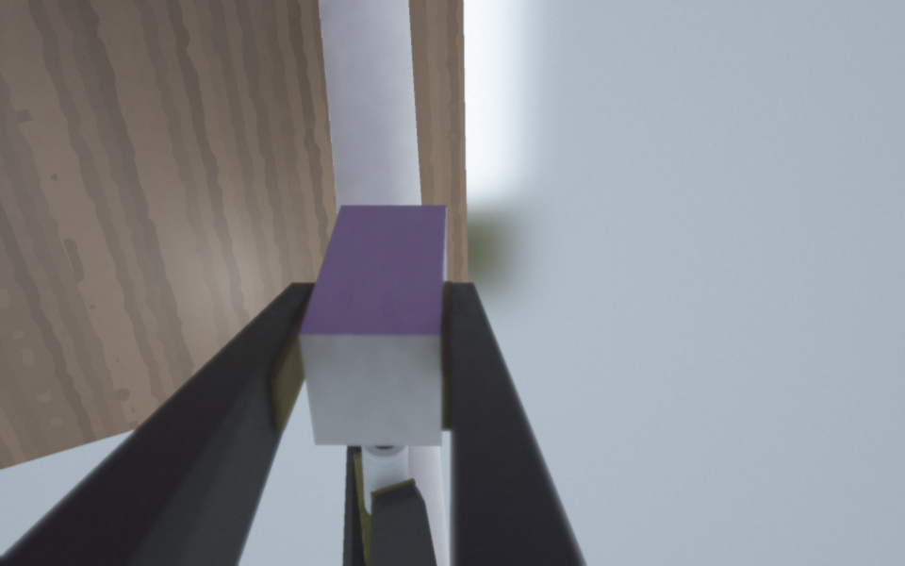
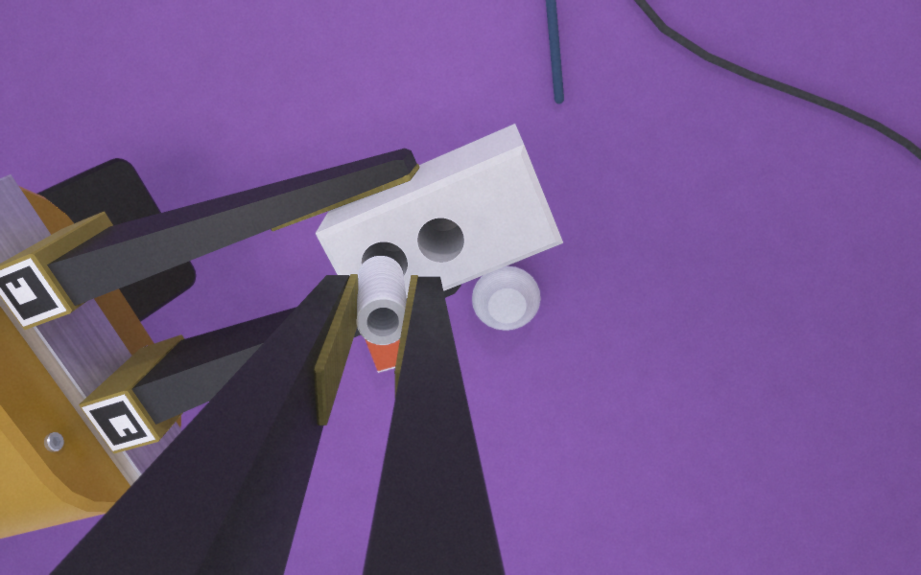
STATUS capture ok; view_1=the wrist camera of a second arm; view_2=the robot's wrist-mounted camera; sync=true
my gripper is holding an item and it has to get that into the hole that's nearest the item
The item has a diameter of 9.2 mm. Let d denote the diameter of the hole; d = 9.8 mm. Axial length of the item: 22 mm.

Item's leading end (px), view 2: [380, 277]
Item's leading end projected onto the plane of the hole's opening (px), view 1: [382, 410]
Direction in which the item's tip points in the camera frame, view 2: [-0.12, -0.38, 0.92]
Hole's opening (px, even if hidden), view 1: [383, 410]
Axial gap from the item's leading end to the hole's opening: 0.0072 m
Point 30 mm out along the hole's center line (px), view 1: [391, 514]
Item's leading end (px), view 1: [384, 438]
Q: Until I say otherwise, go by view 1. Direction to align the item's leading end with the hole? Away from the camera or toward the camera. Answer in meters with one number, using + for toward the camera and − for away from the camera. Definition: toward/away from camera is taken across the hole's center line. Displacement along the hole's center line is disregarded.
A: -0.0001
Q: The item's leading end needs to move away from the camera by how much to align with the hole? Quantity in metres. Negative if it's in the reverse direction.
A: 0.0001
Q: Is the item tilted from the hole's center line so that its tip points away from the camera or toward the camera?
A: Toward
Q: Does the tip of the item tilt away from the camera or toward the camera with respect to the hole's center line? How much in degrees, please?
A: Toward, 6.6°
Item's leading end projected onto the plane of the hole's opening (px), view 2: [384, 264]
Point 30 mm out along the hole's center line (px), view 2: [367, 324]
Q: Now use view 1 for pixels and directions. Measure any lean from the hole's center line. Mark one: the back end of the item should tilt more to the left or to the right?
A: right
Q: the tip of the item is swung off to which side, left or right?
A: right
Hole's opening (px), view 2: [384, 263]
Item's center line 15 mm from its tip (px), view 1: [385, 483]
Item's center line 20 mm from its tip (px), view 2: [382, 318]
